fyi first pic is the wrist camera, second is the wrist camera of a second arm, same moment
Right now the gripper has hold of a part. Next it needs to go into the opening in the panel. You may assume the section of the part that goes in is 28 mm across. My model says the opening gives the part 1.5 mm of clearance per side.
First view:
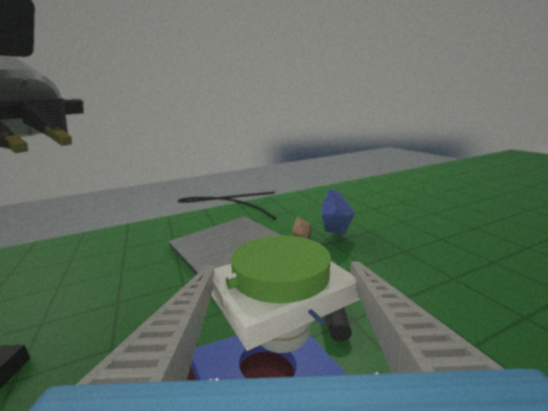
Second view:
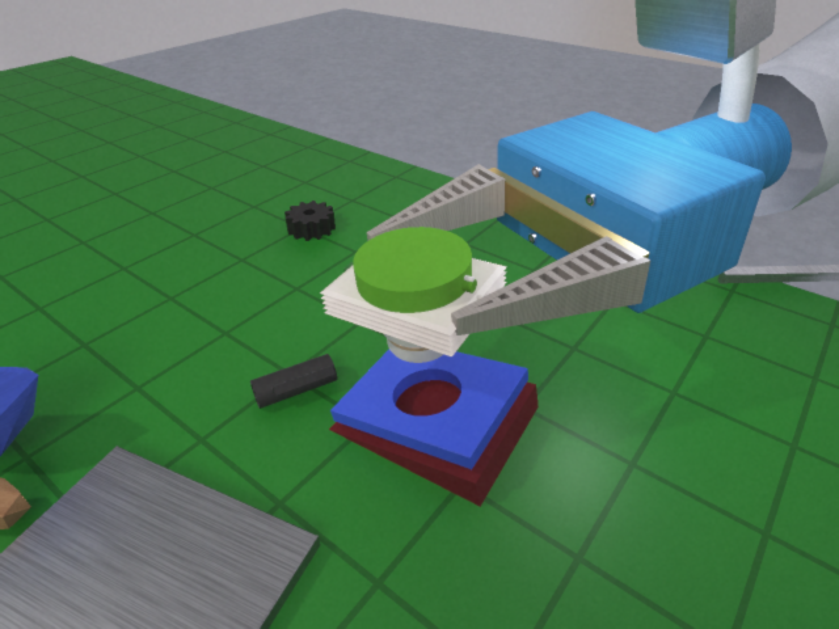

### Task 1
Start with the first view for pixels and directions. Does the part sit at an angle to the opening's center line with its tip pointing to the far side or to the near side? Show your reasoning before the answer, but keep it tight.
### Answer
Tip at (282, 332)
30 mm back along its center line: (281, 279)
If it were straight, that would be at (288, 278)
The difference has a component of 1.5 px to the near side
At about 1.06 px/mm, that's 1.5 / 1.06 = 1.4 mm
Its back end leans asin(1.4 / 30) = 3° that way, so its tip points to the far side
=> far side
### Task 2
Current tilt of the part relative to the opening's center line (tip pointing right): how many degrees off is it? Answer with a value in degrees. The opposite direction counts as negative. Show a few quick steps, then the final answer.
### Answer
Tip at (282, 332)
30 mm back along its center line: (281, 279)
If it were straight, that would be at (288, 278)
The difference has a component of 7.3 px left
At about 2.1 px/mm, that's 7.3 / 2.1 = 3.5 mm
Its back end leans asin(3.5 / 30) = 7° that way, so its tip points right
=> 7
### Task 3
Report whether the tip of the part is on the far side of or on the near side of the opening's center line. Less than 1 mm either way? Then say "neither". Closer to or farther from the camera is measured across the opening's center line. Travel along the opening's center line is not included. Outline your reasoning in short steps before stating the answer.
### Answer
The first view: tip at (282, 332), opening at (267, 362)
The second view: tip at (420, 341), opening at (426, 391)
Let g be the gap along the axis, d the offset away from the first view's camera, and s the offset to the right in the first view
s ≈ 5.5 mm
In the first view it looks 14.2 mm out along the axis: 0.72 g + 0.69 d - 0.01 s = 14.2
In the second view it looks 1.6 mm across the axis (right is positive): -0.96 d - 0.28 s = 1.6
Solving: g = 22.9 mm, d = -3.3 mm
=> near side
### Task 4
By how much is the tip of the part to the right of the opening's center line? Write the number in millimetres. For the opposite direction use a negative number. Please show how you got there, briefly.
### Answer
Tip at (282, 332), opening at (267, 362)
Gap along the axis ≈ 22.8 mm
Pushed straight in, it lands at (277, 368)
Its miss has a component of 10.3 px right
Scale that way ≈ 1.88 px/mm
Offset = 10.3 / 1.88 = 5.5 mm
=> 5.5
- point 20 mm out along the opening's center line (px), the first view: (271, 331)
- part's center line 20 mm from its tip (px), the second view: (416, 304)
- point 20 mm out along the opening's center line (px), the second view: (419, 355)
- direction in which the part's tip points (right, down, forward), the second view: [0.07, 0.78, 0.62]
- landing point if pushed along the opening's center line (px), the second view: (428, 381)
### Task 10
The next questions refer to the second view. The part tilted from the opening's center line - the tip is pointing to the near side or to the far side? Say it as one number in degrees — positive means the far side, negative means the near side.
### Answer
6
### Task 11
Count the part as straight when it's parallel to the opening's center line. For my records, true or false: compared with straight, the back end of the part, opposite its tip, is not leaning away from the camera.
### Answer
True
